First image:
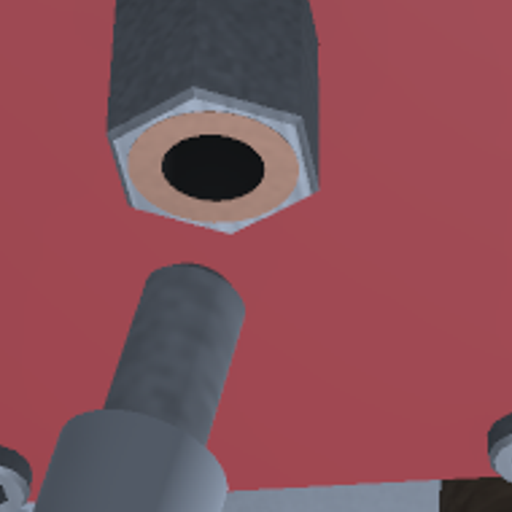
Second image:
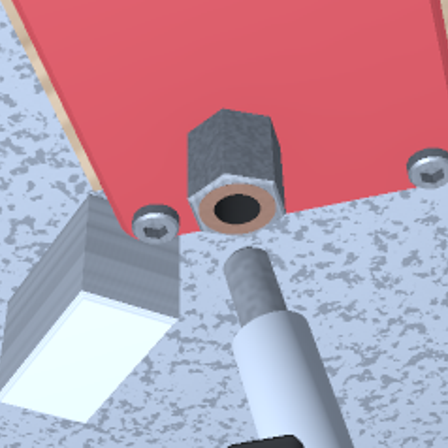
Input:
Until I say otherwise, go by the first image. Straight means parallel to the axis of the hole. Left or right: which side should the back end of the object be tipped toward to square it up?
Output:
Right
